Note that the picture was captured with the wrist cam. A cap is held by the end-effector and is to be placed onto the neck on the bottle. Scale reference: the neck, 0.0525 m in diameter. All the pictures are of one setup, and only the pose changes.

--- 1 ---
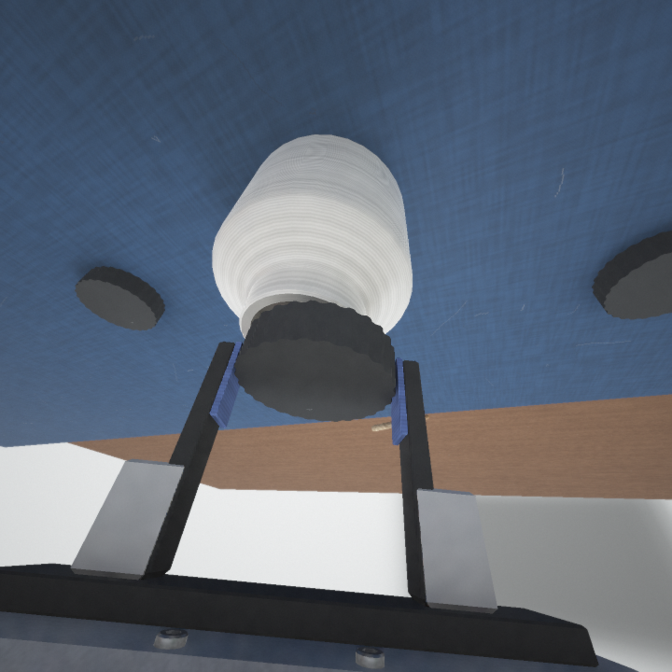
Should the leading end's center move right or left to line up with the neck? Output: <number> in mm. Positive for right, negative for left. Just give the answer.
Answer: -8

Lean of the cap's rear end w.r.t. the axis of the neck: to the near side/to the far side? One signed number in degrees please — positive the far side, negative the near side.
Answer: -0.7

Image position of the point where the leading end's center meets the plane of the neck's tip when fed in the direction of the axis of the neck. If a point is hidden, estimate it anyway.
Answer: (322, 340)

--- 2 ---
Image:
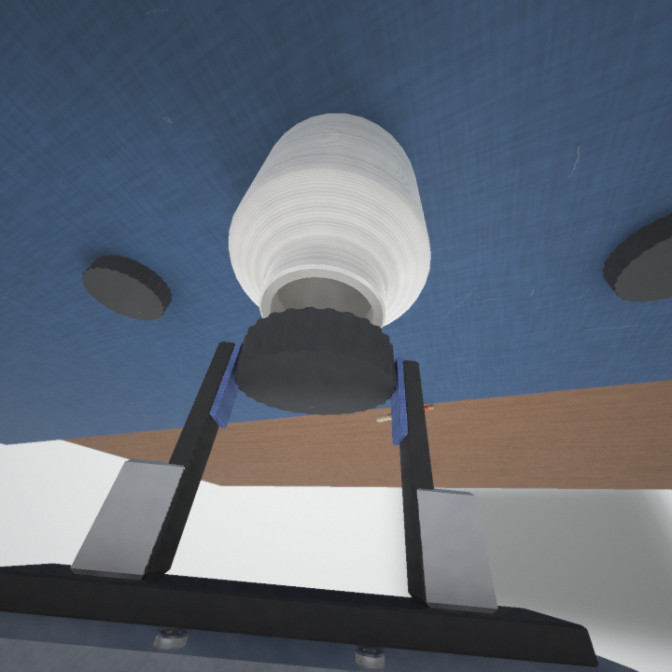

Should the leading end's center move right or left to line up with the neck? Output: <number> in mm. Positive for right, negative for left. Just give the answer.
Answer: -1

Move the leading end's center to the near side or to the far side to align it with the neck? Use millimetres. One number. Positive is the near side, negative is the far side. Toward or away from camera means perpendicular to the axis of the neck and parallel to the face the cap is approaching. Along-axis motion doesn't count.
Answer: 5

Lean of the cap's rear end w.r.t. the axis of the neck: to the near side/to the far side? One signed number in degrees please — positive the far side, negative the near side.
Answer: 4.2

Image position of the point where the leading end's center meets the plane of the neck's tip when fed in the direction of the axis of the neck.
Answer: (323, 326)

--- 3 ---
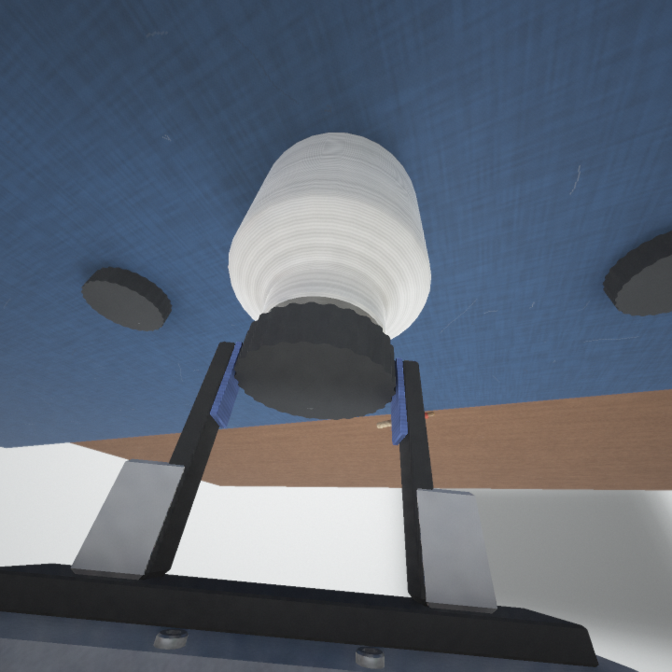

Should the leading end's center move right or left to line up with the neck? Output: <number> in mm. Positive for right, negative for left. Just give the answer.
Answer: 0

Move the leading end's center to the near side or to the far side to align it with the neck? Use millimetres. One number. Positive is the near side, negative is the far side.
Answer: 0

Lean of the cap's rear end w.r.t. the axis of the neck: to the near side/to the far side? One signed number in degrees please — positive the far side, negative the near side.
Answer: 0.0

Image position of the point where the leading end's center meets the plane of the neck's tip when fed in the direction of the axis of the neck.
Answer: (321, 340)

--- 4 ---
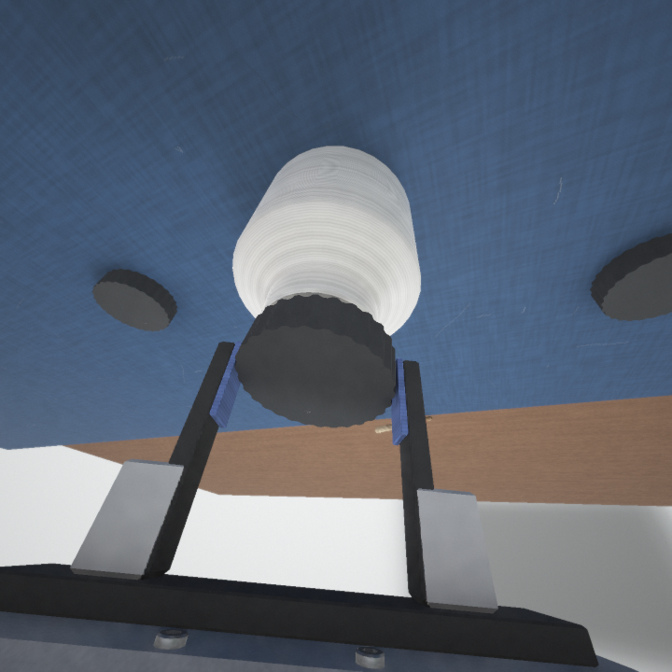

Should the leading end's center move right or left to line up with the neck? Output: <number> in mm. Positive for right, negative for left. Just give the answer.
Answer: -3

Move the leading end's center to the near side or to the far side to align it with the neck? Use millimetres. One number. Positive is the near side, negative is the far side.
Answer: -5

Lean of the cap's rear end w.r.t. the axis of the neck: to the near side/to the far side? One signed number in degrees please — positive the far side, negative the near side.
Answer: -6.1

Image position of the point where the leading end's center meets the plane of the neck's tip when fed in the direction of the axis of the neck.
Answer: (325, 330)

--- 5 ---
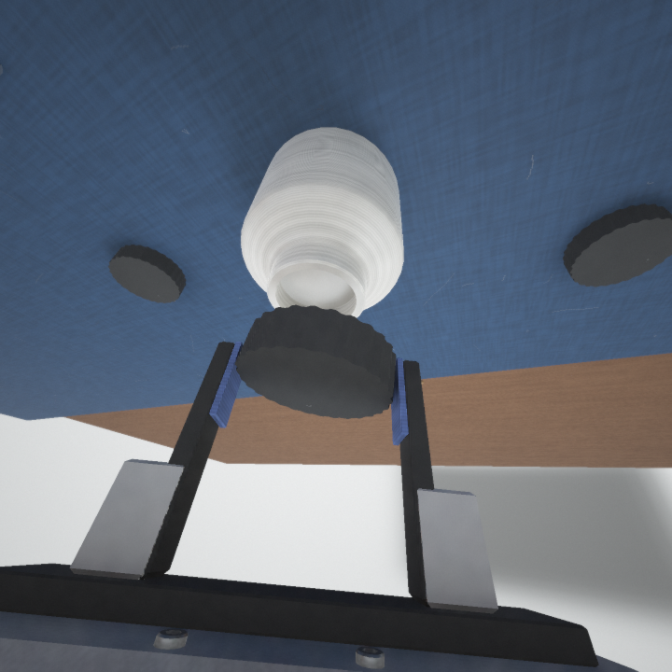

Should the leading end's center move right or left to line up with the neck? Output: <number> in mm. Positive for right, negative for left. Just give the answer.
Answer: -6

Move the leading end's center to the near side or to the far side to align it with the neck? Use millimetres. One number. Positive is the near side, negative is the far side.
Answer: -16

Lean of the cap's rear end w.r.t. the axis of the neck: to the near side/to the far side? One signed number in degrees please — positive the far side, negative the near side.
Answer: 1.1

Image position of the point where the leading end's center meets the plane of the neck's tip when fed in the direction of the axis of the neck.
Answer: (331, 281)

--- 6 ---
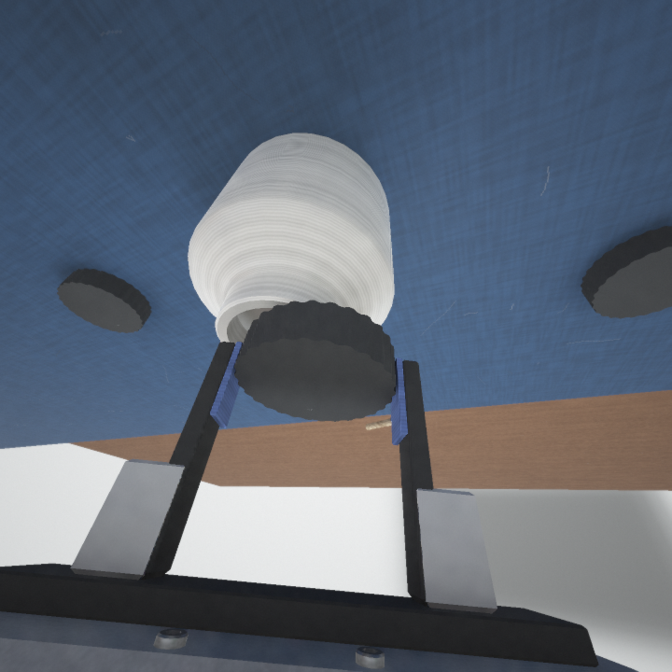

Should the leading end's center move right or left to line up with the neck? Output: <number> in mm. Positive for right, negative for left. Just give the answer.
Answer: -16

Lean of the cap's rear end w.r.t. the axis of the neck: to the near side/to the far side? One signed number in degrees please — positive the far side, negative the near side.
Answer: -1.6

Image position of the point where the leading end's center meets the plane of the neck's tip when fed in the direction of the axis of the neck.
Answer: (321, 348)

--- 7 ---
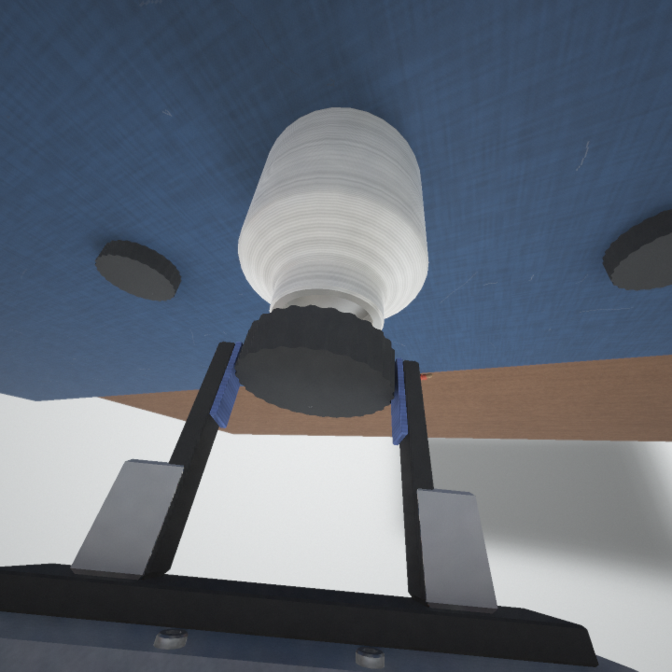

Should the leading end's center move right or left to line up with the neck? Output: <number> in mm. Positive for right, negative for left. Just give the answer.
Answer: 1

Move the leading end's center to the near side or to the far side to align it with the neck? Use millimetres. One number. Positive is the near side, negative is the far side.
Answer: -9

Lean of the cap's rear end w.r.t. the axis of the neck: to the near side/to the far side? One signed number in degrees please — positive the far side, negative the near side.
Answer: -5.8

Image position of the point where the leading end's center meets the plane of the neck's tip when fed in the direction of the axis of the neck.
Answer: (326, 313)

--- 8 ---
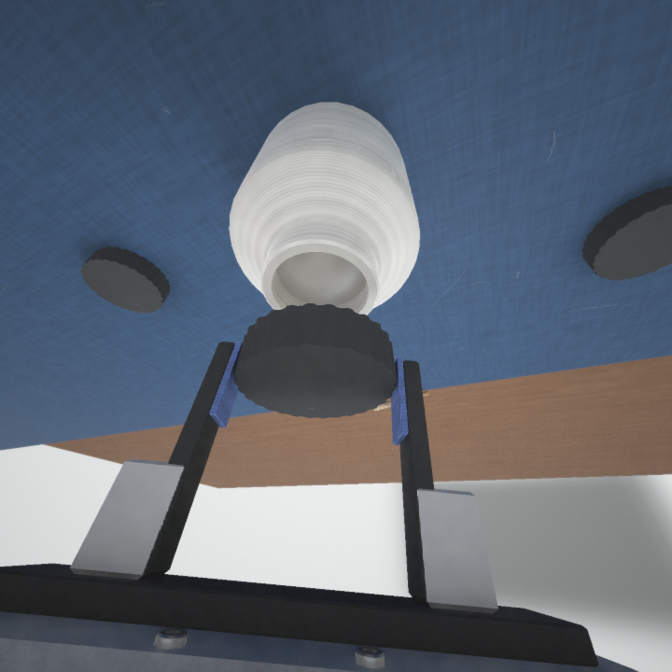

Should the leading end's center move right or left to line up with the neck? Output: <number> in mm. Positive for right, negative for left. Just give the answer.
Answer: -2

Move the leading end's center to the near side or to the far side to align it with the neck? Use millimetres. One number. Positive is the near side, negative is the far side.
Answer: 6

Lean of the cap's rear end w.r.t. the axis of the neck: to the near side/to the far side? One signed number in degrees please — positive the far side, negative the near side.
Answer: 0.7

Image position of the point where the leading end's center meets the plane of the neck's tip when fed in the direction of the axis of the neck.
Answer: (323, 303)
